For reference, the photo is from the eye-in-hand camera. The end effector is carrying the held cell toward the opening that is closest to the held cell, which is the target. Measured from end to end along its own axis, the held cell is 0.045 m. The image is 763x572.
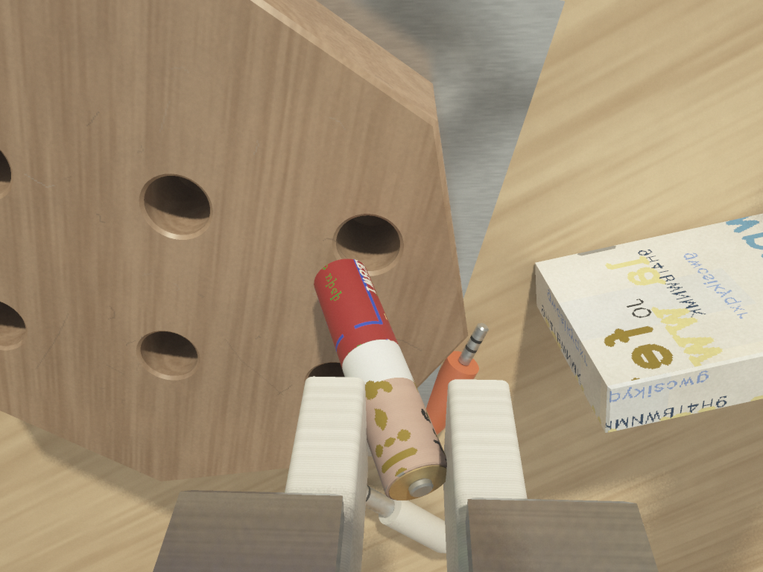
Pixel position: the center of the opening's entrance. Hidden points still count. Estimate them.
(367, 245)

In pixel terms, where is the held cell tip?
(340, 277)

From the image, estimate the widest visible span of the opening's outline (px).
65 px

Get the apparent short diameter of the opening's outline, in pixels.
56 px

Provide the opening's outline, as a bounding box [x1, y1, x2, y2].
[335, 217, 400, 272]

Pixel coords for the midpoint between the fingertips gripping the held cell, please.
(405, 426)

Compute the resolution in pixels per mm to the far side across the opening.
4.5

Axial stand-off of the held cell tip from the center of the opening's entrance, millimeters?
3.6 mm

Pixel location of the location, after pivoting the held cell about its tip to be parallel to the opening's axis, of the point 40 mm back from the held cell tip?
(318, 430)

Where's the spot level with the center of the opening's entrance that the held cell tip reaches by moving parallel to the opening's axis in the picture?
(341, 267)

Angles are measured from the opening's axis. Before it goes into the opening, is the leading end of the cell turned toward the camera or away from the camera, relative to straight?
toward

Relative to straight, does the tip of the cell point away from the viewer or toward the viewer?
toward

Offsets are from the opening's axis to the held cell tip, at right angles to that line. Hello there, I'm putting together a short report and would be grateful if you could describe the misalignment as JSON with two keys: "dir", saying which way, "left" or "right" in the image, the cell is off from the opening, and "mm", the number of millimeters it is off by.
{"dir": "left", "mm": 4.5}

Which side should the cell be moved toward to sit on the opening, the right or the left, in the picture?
right

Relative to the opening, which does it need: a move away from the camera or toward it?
toward
